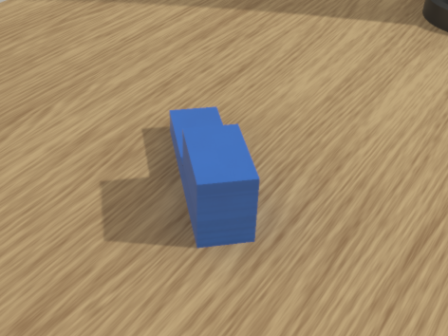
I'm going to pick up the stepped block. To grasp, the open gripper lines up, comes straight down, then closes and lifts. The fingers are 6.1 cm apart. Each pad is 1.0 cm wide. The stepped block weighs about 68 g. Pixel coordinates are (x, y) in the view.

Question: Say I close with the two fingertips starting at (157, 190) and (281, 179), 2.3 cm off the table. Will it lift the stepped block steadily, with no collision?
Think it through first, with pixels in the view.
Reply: Way in: clear.
The fingers overlap it by 1.5 cm from their tips.
Width at the pads: 2.8 cm
Once gripped, the pads press on it head-on.
Weight: about 68 g
Center of mass: (212, 170), 2.3 cm horizontally from the middle of where it's gripped
The pads can hold that.
Answer: Yes
